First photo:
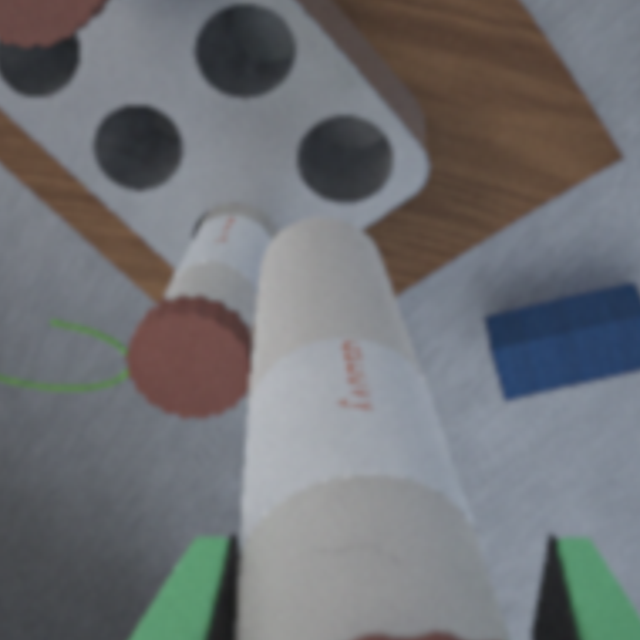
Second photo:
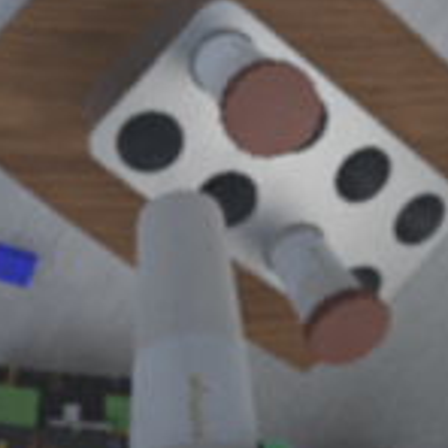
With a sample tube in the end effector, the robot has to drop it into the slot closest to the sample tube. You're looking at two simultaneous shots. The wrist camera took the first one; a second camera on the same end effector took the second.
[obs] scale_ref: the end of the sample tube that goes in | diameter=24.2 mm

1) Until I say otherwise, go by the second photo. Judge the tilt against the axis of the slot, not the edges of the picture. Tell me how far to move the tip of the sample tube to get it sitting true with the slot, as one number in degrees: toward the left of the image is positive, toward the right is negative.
8°
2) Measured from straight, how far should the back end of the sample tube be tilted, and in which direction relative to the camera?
7°, toward the camera
